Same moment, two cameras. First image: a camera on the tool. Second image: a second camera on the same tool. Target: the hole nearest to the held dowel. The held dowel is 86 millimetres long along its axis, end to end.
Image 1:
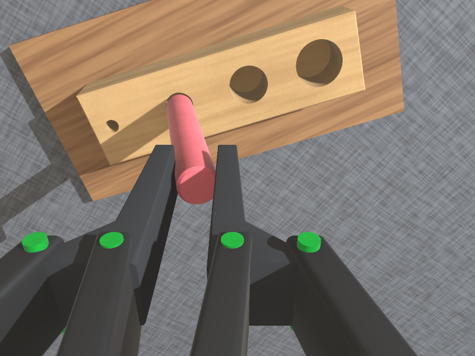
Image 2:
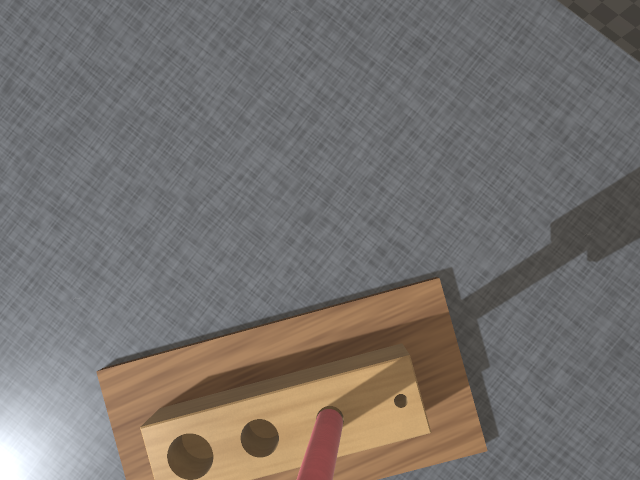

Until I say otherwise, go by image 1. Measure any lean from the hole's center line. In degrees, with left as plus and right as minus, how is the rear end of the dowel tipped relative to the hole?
-6°
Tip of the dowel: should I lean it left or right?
Right.
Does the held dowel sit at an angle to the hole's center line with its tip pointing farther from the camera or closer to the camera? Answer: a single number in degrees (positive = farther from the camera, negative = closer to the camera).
3
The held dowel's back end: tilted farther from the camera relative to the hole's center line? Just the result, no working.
No
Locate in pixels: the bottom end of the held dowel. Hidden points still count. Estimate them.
x=179, y=107
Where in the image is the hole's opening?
x=179, y=105
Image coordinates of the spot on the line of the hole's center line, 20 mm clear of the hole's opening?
x=177, y=120
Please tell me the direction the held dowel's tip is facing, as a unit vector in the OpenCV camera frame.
[-0.19, -0.43, 0.88]
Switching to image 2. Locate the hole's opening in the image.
x=330, y=419
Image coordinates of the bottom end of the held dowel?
x=329, y=421
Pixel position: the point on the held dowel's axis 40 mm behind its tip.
x=317, y=470
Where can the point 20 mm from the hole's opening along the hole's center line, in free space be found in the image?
x=329, y=439
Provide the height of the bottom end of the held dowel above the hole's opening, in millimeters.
1.8 mm
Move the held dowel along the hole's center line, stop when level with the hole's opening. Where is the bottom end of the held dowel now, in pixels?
x=329, y=419
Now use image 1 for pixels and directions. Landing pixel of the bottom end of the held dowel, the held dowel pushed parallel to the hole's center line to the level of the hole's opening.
x=179, y=106
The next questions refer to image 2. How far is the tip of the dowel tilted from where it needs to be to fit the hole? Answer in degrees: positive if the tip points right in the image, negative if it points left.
+6°
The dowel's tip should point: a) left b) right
a
